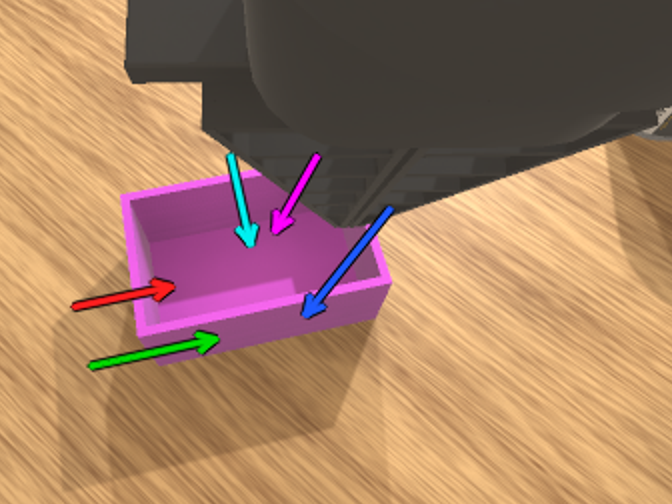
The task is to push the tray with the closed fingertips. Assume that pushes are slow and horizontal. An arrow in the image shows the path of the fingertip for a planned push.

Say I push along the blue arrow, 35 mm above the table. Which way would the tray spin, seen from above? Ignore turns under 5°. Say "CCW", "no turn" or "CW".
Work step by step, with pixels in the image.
The push goes from (389, 209) to (306, 314).
In the image, it goes mostly down.
The center of mass is at (254, 263). Projected to the push's height, it's at (253, 251).
The push's line passes right of the center of mass.
Pushing down, right of the center of mass, turns it clockwise.
Answer: CW
